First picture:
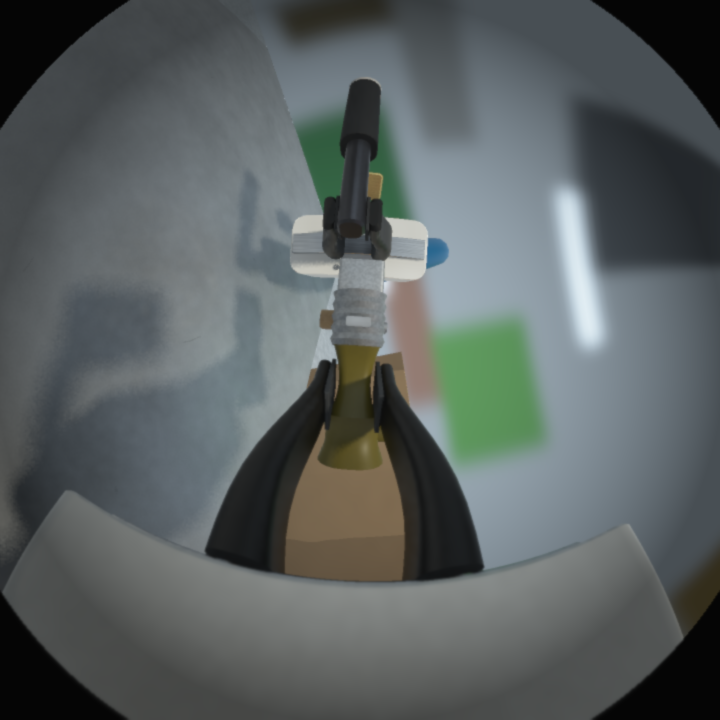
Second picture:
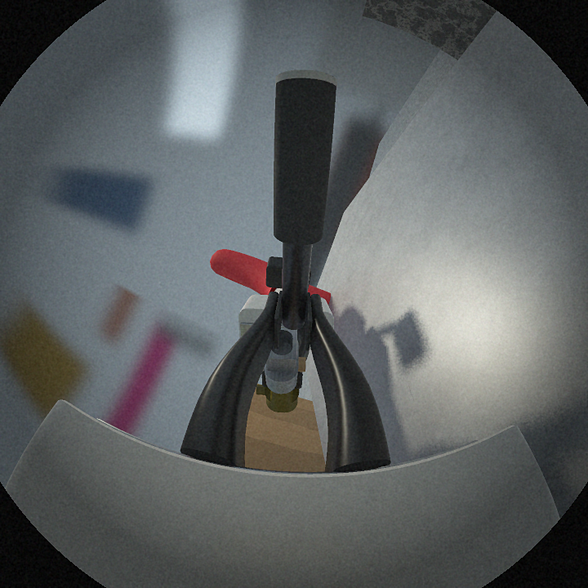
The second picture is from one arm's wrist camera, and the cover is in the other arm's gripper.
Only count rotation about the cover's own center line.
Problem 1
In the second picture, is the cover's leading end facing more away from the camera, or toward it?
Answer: toward
